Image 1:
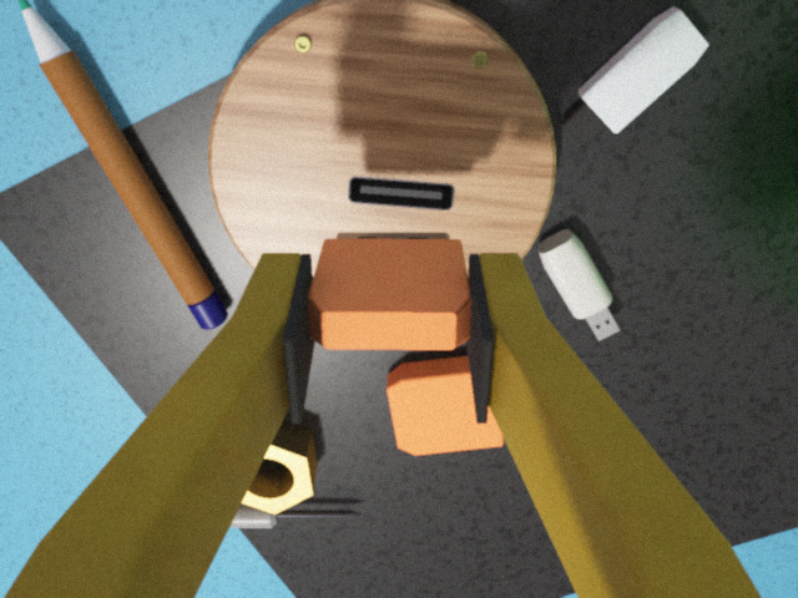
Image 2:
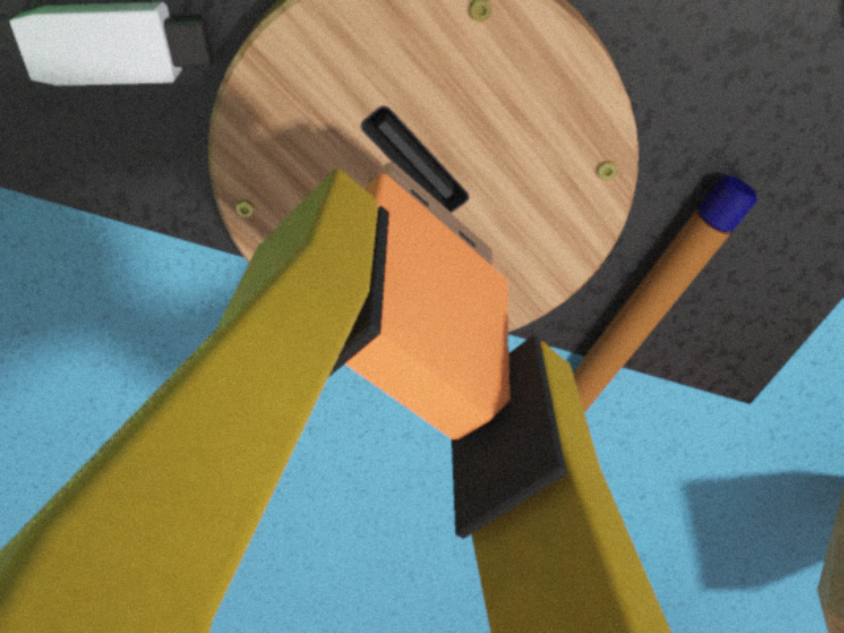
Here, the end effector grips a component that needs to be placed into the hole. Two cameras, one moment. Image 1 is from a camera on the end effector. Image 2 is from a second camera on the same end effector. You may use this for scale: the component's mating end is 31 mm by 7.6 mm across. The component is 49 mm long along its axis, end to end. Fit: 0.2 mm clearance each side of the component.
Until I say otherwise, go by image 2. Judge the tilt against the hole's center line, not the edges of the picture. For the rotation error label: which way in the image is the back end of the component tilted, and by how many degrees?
Left, 2°

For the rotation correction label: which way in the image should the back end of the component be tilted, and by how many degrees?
Right, 2°

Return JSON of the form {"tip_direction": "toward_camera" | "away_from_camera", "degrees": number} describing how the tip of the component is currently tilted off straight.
{"tip_direction": "toward_camera", "degrees": 3}

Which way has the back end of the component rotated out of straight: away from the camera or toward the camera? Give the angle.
Away from the camera, 3°

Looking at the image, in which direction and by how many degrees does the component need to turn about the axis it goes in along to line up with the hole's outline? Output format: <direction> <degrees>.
clockwise 5

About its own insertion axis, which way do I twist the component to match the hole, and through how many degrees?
Clockwise, through 5 degrees.

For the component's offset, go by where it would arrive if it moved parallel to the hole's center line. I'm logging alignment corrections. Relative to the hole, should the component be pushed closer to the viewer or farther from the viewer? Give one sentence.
It should be pushed farther from the viewer.

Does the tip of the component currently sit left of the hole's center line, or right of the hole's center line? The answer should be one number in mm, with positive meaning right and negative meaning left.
4.3

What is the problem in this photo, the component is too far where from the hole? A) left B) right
B
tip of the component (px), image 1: (393, 244)
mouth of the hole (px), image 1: (401, 193)
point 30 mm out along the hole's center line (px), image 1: (400, 235)
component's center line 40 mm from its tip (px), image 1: (389, 311)
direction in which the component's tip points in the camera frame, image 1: [0.01, -0.44, 0.90]
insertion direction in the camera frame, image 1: [0.01, -0.50, 0.87]
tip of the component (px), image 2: (432, 217)
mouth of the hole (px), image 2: (416, 162)
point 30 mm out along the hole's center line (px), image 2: (410, 229)
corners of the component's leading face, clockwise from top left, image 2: (365, 181), (390, 158), (495, 251), (469, 269)
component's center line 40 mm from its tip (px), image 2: (417, 348)
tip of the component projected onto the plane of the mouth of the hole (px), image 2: (434, 157)
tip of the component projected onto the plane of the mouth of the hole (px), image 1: (394, 206)
